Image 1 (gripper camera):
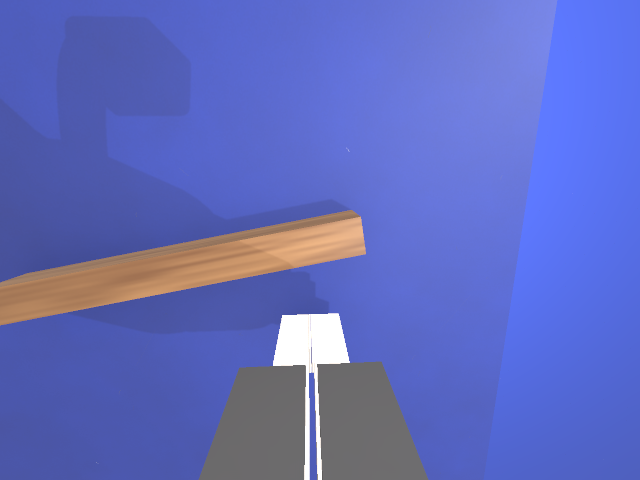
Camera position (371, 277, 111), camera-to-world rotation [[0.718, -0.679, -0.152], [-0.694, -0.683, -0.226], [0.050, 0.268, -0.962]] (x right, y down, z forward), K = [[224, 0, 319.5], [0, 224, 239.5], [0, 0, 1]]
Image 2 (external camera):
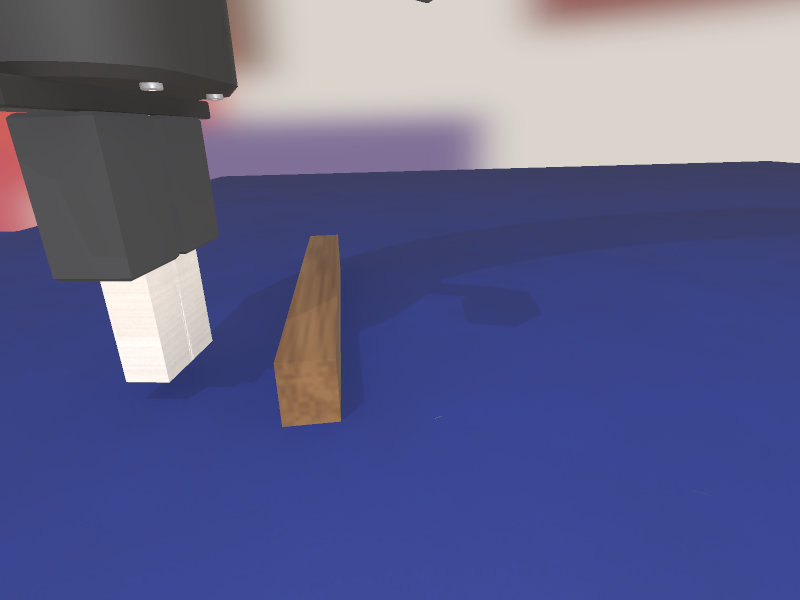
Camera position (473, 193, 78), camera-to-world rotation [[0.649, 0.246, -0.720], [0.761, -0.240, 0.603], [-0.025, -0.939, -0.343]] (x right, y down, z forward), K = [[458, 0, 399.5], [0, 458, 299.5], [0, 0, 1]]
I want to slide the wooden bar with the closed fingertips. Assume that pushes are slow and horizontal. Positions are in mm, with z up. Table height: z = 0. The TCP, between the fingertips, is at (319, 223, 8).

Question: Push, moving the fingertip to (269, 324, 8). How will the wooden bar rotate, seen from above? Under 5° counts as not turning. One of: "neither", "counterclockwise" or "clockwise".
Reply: clockwise

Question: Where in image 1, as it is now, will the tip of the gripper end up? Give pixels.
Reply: (80, 261)

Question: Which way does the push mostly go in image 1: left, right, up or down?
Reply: left

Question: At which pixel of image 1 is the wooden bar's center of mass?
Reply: (184, 264)

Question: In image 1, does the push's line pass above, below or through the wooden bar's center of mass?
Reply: Below it
